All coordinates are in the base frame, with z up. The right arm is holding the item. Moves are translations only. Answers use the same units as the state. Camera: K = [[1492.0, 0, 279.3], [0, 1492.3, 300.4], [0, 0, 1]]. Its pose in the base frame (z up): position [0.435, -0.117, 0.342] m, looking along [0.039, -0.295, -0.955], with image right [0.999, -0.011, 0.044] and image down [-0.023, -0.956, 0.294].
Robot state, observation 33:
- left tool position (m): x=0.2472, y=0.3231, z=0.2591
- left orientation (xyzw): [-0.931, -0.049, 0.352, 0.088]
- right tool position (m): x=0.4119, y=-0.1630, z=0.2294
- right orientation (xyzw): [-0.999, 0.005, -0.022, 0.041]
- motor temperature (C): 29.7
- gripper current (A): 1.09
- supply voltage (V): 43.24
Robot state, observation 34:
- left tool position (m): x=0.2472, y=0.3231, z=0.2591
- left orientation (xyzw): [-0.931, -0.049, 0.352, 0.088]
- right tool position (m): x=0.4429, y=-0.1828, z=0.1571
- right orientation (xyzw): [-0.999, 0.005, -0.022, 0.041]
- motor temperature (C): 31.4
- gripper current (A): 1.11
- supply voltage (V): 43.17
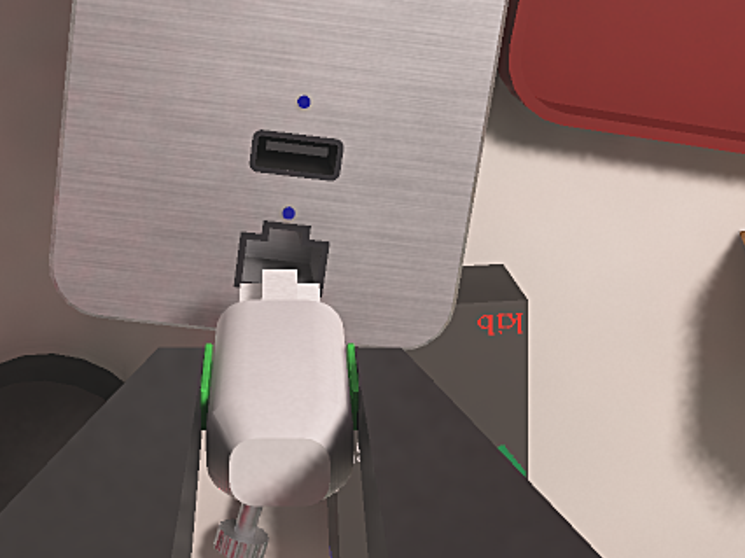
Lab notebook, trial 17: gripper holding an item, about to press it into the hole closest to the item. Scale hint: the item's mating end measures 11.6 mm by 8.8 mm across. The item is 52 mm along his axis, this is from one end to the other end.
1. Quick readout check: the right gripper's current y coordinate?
-0.1828
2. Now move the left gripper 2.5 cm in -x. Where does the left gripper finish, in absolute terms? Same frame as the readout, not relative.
x=0.2222, y=0.3231, z=0.2591
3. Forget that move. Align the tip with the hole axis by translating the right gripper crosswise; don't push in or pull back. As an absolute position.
x=0.4439, y=-0.1812, z=0.1571
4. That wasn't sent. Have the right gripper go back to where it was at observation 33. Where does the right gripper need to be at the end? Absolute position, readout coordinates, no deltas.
x=0.4119, y=-0.1630, z=0.2294
